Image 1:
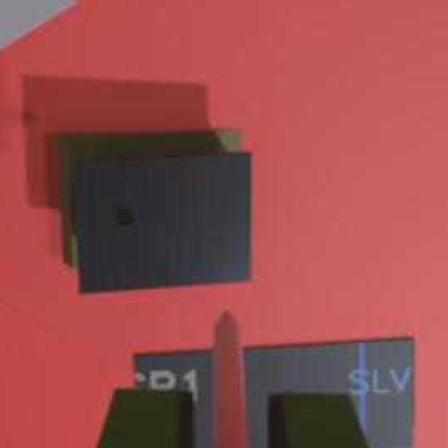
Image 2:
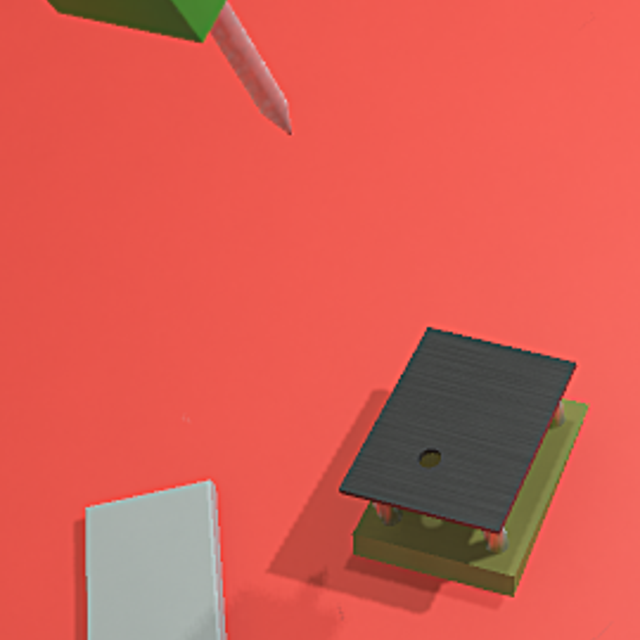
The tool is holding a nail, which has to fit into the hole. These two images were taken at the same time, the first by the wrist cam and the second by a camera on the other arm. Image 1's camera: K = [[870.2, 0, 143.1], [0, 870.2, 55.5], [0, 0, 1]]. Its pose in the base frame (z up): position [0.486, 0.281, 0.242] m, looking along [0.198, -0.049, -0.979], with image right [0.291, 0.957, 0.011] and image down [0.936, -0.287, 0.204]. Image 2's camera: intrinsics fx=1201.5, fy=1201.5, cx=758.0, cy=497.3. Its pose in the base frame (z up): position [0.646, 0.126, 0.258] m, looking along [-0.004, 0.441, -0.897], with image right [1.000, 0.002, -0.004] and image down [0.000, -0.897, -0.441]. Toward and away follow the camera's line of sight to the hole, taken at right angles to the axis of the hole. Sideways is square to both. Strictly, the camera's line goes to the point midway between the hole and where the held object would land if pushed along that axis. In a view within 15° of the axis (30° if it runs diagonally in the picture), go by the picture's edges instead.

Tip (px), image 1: [226, 311]
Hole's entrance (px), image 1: [124, 216]
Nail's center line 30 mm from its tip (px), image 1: [229, 411]
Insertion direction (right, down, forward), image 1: [-0.11, -0.20, 0.97]
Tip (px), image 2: [290, 133]
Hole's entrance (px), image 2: [429, 458]
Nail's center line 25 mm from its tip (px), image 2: [225, 28]
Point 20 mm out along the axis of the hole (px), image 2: [409, 405]
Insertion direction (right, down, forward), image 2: [-0.02, 0.52, 0.85]
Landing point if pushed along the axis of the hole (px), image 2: [396, 404]
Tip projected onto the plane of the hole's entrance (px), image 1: [166, 167]
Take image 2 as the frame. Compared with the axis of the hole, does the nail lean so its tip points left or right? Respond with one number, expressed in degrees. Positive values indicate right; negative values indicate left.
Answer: +7
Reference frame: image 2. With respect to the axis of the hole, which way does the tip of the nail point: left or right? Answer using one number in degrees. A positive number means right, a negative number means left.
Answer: +7
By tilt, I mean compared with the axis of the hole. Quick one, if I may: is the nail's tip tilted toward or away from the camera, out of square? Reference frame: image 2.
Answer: Away
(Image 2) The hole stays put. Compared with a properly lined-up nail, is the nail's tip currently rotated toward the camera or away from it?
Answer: The tip is rotated 8° away from the camera.
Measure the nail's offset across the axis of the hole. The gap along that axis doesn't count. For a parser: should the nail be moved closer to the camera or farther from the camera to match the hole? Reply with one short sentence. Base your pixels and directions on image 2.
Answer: It should be moved closer to the camera.
